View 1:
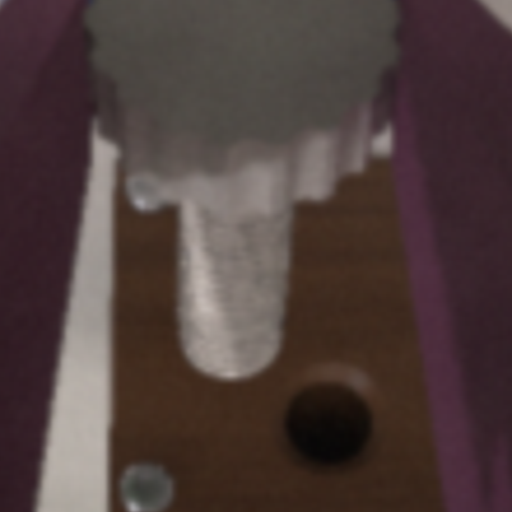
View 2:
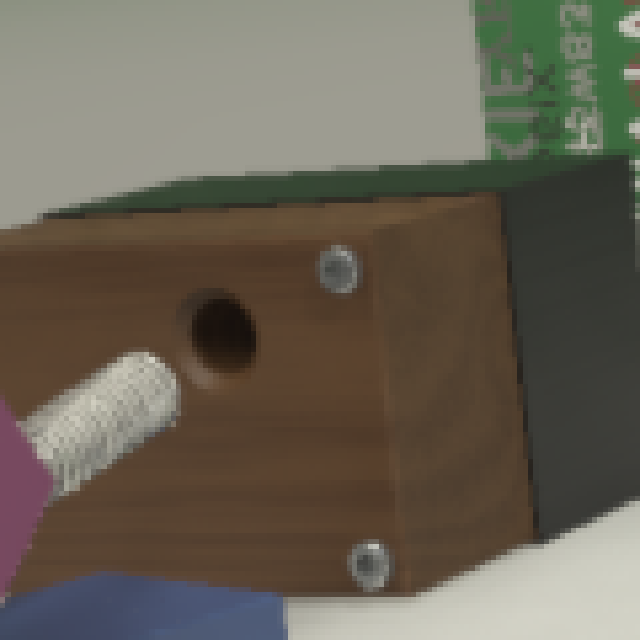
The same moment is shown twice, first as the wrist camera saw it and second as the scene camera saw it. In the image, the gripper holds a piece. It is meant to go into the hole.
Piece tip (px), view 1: [230, 335]
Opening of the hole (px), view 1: [329, 418]
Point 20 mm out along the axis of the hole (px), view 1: [336, 378]
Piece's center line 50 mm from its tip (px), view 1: [241, 81]
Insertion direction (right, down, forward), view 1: [0.00, 0.53, 0.85]
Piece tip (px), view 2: [147, 391]
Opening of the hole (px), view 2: [215, 339]
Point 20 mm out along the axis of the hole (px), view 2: [136, 365]
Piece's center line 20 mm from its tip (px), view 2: [60, 446]
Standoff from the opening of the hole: 35.0 mm
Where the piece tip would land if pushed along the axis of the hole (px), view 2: [287, 345]
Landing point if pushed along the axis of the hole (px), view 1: [233, 412]

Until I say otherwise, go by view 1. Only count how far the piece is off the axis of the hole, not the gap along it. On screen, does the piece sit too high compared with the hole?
Yes

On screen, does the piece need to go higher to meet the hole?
No

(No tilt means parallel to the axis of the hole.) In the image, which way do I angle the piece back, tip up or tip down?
Tip up

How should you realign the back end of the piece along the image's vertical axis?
Tilt it down

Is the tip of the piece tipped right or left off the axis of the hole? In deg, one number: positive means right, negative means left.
-1.6

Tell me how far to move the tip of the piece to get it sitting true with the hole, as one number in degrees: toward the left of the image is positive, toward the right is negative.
-1.6°

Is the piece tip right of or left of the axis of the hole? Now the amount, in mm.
Left, 13.1 mm

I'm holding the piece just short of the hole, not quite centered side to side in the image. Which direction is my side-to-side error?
Leftward.
